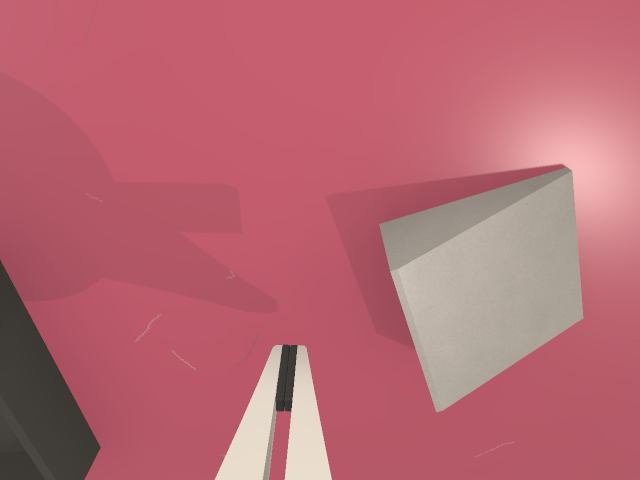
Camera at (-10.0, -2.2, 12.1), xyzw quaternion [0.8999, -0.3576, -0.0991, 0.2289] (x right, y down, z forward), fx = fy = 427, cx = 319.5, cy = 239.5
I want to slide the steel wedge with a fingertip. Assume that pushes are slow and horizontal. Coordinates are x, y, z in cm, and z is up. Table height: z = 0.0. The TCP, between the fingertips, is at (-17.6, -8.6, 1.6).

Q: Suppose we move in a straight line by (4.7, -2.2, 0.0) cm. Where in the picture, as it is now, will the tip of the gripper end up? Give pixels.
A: (448, 310)

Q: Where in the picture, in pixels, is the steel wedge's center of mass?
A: (469, 293)

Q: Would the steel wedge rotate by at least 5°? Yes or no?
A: No

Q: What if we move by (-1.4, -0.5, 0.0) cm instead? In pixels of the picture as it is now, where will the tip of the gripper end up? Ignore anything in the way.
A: (271, 379)

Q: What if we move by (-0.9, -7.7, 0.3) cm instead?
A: (413, 477)

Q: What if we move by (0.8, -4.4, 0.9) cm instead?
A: (397, 428)

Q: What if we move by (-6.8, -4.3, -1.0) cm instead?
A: (253, 468)

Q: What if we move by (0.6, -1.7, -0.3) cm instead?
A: (338, 363)
